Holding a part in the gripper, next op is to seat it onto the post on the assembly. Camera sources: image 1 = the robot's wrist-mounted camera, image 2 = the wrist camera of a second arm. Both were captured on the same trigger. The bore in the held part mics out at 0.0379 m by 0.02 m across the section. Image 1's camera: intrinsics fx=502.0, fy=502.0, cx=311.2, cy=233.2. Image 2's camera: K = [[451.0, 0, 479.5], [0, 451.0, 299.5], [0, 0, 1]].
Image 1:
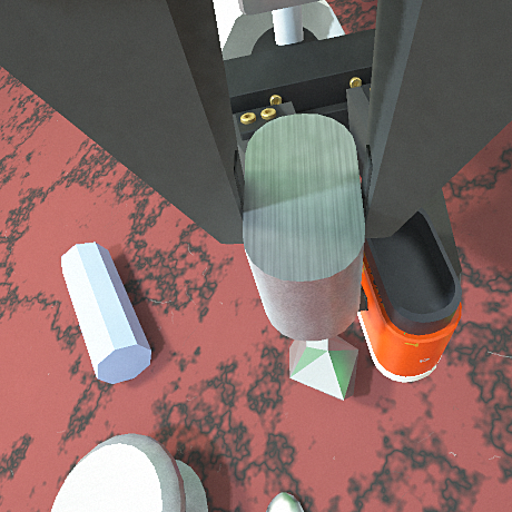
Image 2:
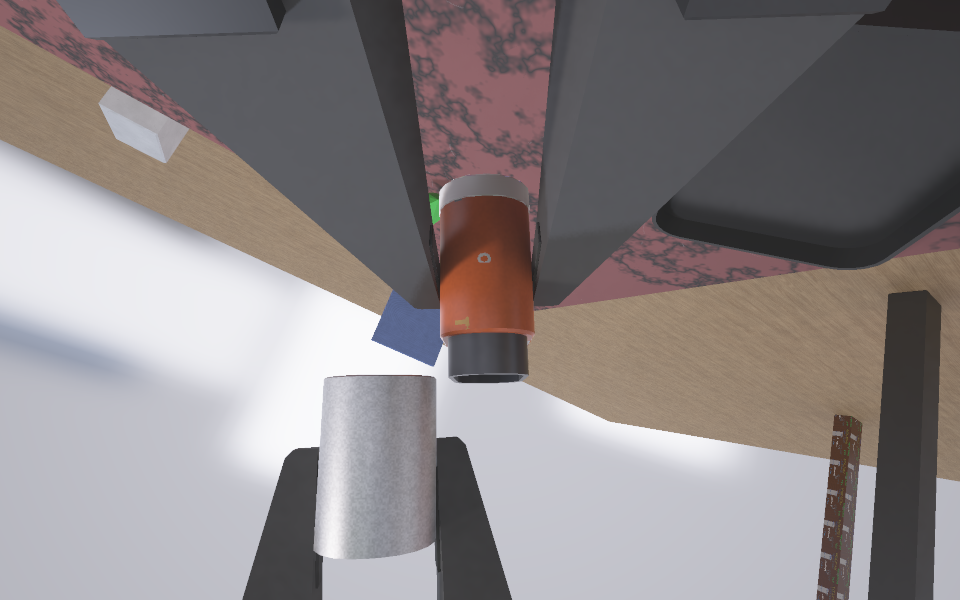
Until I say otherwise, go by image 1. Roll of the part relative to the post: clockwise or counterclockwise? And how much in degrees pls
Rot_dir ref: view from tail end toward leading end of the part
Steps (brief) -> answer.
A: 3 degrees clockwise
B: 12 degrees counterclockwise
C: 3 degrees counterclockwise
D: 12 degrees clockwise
Across its leading end, its midline runs from (264, 266) to (356, 260)
Matched to the post, that would run from (265, 274) to (354, 252)
So it's rolled about 12° clockwise
So: D

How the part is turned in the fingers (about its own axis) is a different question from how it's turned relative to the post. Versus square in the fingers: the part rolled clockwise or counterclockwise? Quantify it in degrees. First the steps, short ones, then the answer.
Across its leading end, its midline runs from (264, 266) to (356, 260)
Square in the fingers, that would run from (264, 266) to (356, 260)
So it's rolled about 0°
So: 0 degrees

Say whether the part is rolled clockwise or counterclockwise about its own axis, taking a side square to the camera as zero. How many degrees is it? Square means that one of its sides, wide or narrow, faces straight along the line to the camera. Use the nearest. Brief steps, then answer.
Across its leading end, its midline runs from (264, 266) to (356, 260)
Square to the camera, that would run from (264, 268) to (356, 258)
So it's rolled about 3° clockwise
So: 3 degrees clockwise

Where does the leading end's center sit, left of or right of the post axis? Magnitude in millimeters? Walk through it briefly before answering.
Leading end at (310, 263), post at (410, 256)
Gap along the axis ≈ 0.2 mm
Pushed straight on, it lands at (310, 263)
Its miss has a component of 99.0 px left
Scale that way ≈ 3.96 px/mm
Offset = 99.0 / 3.96 = 25.0 mm
So: 25.0 mm left

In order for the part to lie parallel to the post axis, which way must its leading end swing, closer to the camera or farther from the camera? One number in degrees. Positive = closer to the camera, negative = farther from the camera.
0

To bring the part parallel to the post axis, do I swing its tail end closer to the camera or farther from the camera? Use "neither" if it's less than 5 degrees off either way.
neither

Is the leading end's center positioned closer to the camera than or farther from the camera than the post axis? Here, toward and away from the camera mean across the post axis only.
Closer
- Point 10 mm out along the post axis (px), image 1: (415, 235)
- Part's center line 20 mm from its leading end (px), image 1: (305, 220)
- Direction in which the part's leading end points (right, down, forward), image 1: [0.05, 0.52, 0.85]
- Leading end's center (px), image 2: (382, 381)
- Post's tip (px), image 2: (488, 379)
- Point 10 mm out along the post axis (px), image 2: (489, 421)
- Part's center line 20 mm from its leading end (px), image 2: (379, 471)
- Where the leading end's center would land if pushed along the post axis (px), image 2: (382, 380)
